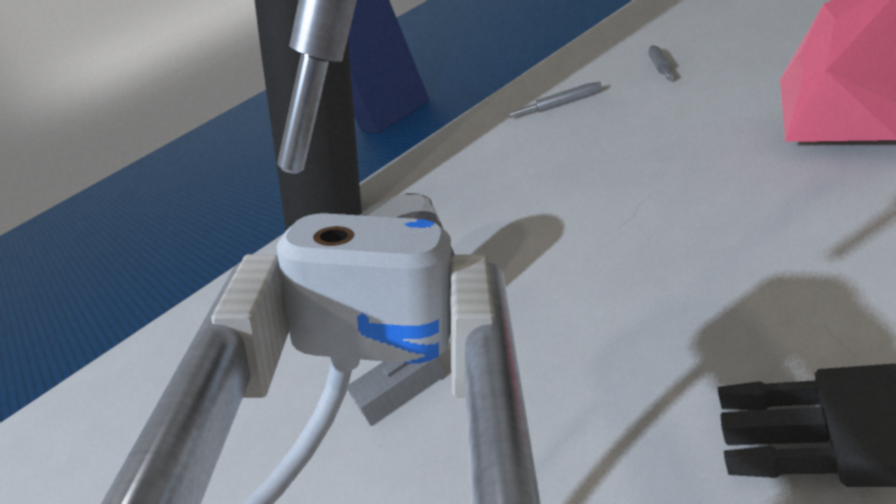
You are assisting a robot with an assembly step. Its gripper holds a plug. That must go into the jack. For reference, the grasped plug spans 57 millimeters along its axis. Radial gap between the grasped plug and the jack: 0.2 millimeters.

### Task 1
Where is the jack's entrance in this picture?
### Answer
[333, 235]
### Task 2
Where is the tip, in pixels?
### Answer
[289, 169]
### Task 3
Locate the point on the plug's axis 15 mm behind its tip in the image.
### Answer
[311, 73]
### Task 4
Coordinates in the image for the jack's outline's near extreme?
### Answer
[334, 242]
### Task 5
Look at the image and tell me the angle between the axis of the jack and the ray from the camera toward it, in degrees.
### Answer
61.9
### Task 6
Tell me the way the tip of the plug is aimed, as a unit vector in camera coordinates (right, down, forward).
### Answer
[-0.30, 0.88, 0.37]
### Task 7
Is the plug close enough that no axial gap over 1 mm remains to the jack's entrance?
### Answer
No
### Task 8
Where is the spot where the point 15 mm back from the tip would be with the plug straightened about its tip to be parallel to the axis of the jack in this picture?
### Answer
[276, 71]
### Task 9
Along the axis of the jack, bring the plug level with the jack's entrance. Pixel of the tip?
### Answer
[298, 233]
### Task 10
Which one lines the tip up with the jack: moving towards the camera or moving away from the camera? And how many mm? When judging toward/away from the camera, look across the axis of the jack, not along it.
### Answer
2.0 mm towards
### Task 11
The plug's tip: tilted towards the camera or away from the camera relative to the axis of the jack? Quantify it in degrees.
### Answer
3.0 degrees towards
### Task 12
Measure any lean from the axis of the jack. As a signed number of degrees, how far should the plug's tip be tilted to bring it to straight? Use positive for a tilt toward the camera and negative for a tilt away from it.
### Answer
-3.0°
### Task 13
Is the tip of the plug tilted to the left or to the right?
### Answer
The tip is tilted to the left.
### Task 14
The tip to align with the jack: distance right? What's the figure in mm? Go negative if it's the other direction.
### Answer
5.6
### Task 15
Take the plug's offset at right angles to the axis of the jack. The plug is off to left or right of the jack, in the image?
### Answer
Left
